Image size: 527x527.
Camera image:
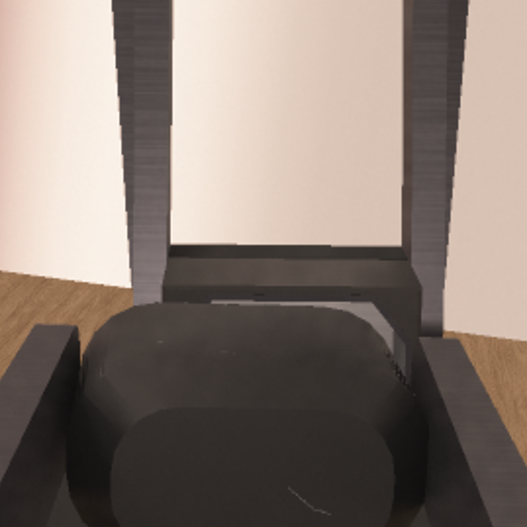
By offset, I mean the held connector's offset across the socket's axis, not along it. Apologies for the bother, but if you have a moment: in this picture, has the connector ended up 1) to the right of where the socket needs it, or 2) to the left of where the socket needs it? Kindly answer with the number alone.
2
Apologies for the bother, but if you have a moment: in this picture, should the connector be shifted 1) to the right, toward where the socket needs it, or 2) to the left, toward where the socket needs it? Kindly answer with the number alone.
1
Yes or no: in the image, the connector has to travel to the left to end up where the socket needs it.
No
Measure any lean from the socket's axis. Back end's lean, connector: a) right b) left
a
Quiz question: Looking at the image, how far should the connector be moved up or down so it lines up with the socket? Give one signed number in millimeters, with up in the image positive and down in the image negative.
-0.8 mm
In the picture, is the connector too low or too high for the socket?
It's too high in the picture.
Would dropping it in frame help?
Yes
